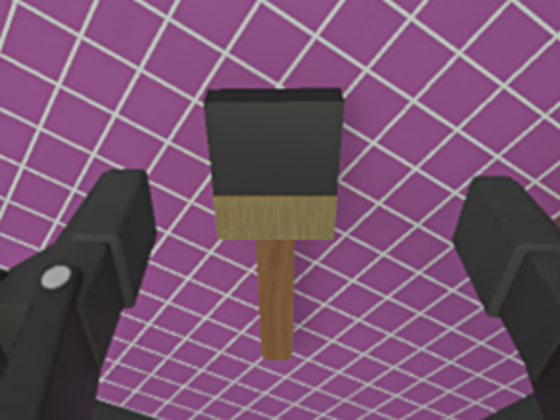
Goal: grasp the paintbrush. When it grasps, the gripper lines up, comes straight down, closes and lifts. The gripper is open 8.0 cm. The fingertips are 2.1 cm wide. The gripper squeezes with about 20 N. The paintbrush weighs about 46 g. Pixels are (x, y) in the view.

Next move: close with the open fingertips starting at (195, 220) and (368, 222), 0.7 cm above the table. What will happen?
It's held firmly, and lifts cleanly.
